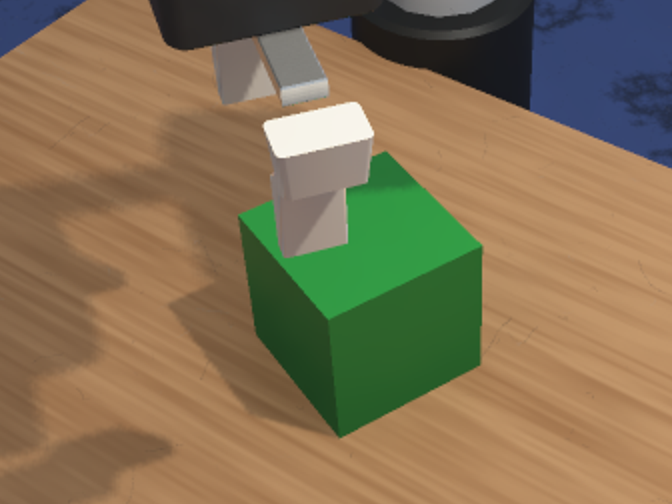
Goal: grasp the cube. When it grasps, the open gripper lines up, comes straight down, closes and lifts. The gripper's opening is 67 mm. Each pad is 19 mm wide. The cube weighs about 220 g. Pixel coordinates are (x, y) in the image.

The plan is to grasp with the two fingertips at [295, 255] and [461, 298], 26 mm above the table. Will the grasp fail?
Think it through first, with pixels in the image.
Way in: a finger hits the cube at [455, 244].
Answer: Yes
